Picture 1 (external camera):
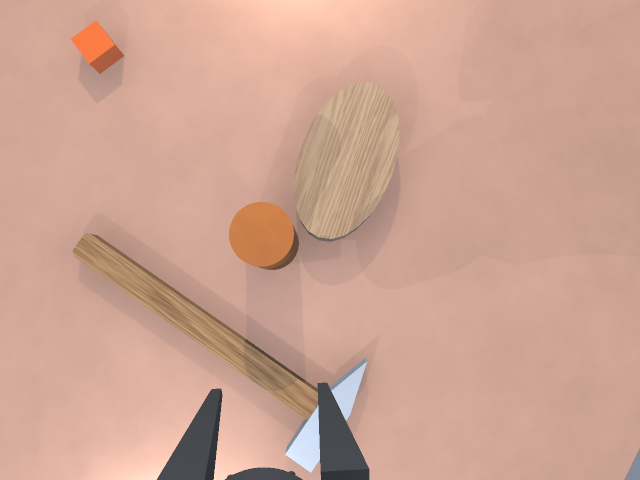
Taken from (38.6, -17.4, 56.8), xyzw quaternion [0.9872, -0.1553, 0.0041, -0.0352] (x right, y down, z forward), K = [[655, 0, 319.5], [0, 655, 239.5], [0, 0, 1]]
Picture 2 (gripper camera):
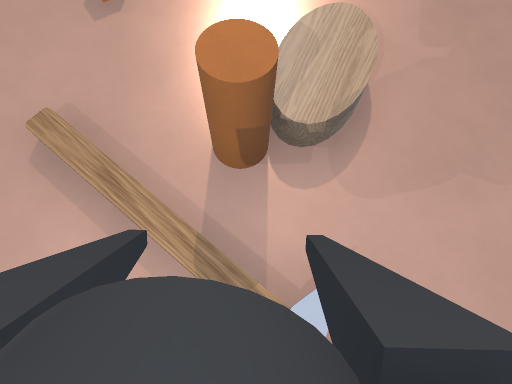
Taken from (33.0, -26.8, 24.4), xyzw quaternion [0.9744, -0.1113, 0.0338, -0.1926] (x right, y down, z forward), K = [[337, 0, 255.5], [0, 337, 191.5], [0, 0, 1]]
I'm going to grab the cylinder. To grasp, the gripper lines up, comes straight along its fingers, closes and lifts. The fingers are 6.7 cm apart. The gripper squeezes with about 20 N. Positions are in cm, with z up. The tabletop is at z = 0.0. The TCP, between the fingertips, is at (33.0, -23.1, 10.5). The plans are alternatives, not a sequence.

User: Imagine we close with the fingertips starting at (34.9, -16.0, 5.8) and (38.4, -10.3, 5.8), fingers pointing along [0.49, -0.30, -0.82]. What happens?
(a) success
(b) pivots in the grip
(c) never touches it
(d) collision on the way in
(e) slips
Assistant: a

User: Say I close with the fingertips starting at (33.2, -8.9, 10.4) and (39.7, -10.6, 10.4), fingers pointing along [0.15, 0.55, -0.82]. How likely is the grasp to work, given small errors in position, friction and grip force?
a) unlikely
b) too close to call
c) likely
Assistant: a

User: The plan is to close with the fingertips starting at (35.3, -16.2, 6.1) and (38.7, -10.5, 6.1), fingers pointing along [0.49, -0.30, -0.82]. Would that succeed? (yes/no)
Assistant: yes

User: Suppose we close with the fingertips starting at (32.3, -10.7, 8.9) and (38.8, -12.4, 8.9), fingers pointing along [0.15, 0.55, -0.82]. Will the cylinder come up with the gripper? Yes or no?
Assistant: Yes

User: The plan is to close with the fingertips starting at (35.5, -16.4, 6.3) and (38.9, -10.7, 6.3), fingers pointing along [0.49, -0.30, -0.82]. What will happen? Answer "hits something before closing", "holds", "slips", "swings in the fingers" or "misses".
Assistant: holds

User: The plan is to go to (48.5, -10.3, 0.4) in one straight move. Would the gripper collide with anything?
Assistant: Yes
